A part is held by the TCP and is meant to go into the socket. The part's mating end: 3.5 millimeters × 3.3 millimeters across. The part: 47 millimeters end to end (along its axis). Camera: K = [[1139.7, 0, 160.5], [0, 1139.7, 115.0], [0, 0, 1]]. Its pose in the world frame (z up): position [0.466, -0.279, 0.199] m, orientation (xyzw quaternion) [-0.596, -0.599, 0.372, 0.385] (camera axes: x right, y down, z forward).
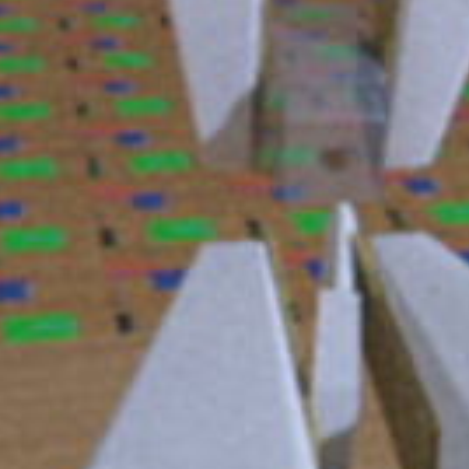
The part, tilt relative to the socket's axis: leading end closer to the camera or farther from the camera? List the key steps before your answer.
Leading end at [340, 219]
30 mm back along its center line: [334, 333]
If it were straight, that would be at [385, 405]
The difference has a component of 70.7 px closer to the camera
At about 8.28 px/mm, that's 70.7 / 8.28 = 8.5 mm
Its back end leans asin(8.5 / 30) = 16° that way, so its leading end points farther from the camera
Final answer: Farther

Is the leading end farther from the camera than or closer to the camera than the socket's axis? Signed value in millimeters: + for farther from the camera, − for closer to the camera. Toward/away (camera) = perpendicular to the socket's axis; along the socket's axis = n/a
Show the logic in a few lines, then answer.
Leading end at [340, 219], socket at [332, 162]
Gap along the axis ≈ 11.2 mm
Pushed straight in, it lands at [327, 167]
Its miss has a component of 3.6 px farther from the camera
Scale that way ≈ 6.81 px/mm
Offset = 3.6 / 6.81 = 0.5 mm
Final answer: 0.5

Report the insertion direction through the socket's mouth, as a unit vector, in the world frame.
[-1.00, 0.00, 0.07]

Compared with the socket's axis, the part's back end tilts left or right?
Left

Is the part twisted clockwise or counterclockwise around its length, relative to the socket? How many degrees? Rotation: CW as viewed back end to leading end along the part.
Hard to tell from this view: probably between 10° clockwise and 25° counterclockwise. A closer look or another angle would help.

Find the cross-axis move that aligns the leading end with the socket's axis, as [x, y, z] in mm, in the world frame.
[0.1, 0.6, 0.7]
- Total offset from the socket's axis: 0.9 mm
